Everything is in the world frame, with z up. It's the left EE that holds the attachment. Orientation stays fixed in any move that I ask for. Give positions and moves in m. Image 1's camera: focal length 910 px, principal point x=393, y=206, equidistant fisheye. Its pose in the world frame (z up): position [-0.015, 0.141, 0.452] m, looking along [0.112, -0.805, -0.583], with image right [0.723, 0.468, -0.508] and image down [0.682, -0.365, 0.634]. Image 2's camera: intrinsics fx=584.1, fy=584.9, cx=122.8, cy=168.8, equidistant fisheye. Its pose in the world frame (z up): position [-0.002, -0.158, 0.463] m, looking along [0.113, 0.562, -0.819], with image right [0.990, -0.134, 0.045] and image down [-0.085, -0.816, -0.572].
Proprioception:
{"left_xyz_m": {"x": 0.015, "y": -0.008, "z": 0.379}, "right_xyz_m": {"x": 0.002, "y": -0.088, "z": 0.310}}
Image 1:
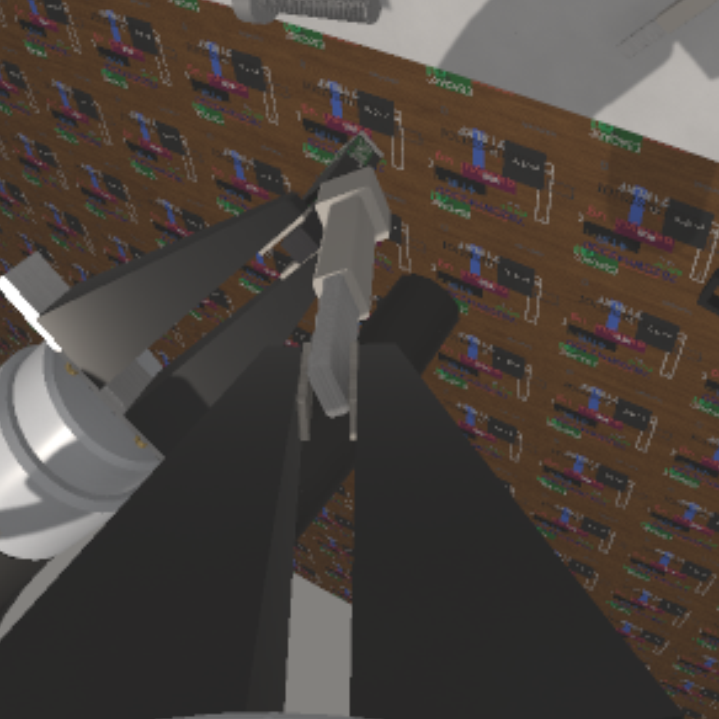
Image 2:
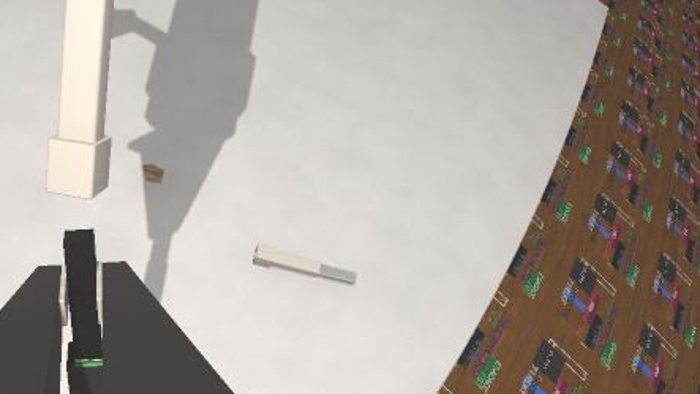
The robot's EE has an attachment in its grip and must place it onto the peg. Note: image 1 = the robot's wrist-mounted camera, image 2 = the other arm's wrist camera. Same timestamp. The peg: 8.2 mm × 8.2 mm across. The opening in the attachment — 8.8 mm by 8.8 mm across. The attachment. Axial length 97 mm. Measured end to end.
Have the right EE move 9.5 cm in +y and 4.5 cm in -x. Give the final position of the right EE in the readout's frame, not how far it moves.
{"x": -0.043, "y": 0.007, "z": 0.310}
